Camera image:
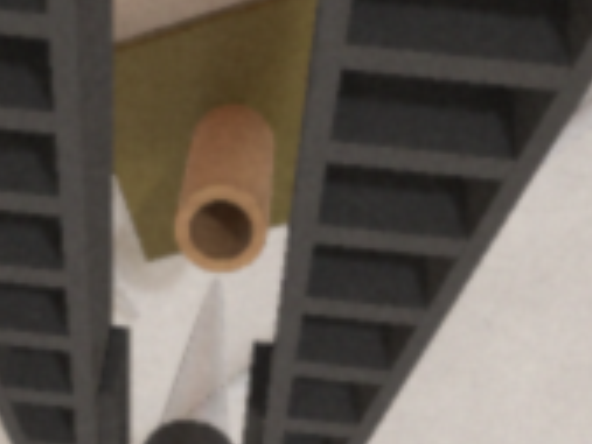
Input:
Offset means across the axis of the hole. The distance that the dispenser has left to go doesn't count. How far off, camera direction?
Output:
14 mm too close to the camera.
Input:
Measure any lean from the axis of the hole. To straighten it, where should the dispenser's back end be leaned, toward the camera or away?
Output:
It should be leaned toward the camera.
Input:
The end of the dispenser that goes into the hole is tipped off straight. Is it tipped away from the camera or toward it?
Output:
toward
